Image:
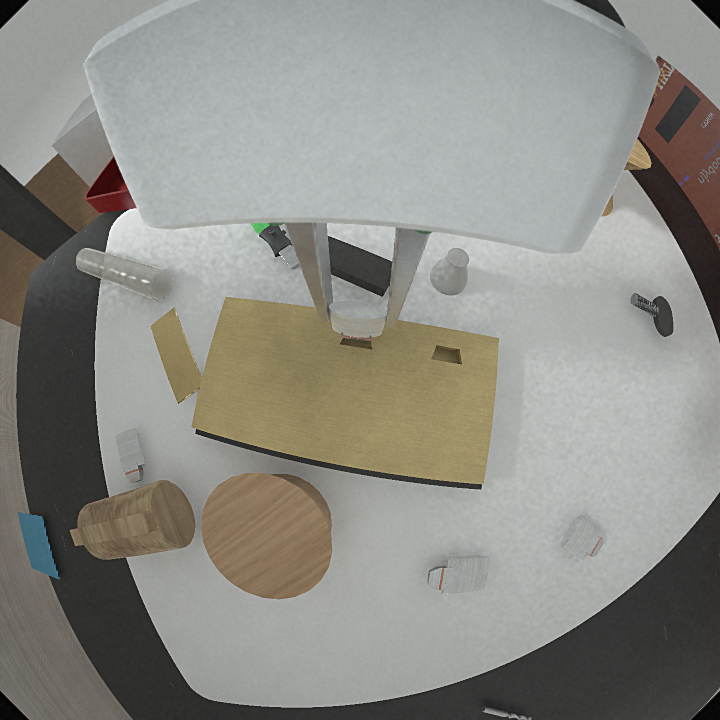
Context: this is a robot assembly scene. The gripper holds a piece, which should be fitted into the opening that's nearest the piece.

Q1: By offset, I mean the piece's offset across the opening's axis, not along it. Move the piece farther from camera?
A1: No

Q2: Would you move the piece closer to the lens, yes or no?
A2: Yes

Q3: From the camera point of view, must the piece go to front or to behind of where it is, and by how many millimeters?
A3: To front, 1.7 mm

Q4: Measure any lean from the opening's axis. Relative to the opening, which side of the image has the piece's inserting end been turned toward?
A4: Left

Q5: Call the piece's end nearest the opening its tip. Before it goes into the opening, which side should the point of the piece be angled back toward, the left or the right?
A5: It should be angled back toward the right.

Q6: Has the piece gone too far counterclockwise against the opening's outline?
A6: Yes

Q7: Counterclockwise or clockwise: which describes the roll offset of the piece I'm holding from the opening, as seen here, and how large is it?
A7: Counterclockwise, 3.7°.
